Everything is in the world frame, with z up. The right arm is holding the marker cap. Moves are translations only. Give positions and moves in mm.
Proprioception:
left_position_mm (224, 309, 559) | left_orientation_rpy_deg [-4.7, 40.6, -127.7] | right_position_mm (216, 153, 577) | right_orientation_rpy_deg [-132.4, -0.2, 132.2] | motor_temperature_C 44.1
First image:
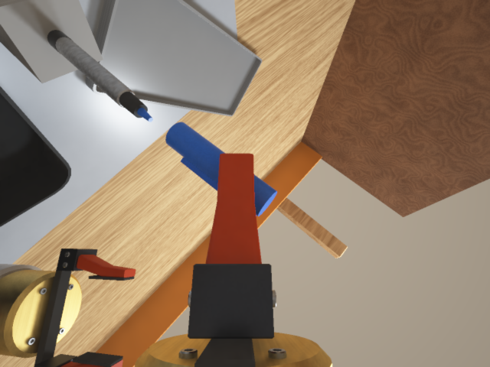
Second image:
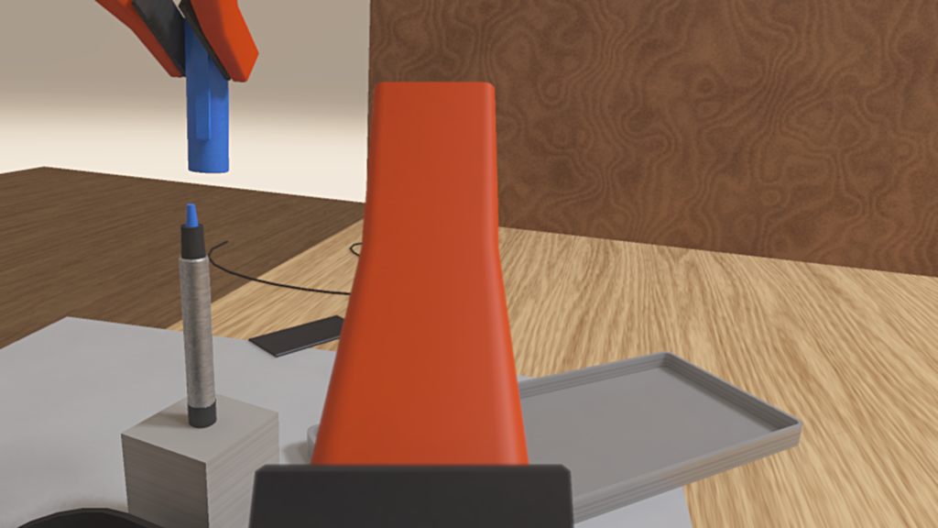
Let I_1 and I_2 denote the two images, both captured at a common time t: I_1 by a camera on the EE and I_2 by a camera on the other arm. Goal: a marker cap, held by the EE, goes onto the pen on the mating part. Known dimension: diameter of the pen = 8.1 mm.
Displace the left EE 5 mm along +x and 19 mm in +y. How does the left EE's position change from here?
(5, 19, 0)
